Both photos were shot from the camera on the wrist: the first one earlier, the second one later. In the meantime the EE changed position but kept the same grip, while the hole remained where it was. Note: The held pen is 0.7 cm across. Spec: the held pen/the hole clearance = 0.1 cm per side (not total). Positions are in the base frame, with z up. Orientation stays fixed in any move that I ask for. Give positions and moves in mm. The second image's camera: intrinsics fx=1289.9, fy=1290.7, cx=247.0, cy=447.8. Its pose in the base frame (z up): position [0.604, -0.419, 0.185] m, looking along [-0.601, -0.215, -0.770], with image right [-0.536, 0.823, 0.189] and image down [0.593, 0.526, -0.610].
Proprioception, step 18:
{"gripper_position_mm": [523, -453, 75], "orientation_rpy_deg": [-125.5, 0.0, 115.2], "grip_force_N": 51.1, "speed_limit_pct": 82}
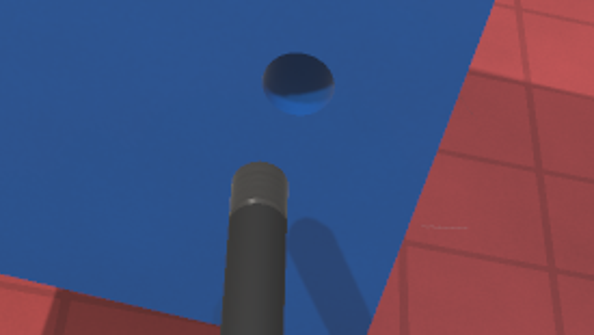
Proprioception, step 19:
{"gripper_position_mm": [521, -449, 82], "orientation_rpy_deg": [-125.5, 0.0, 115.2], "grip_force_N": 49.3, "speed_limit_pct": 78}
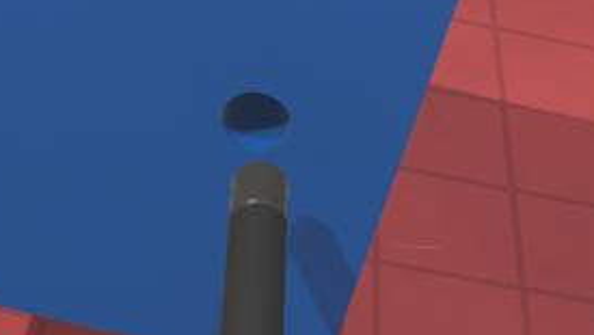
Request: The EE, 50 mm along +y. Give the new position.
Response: [521, -399, 82]
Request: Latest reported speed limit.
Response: 78%
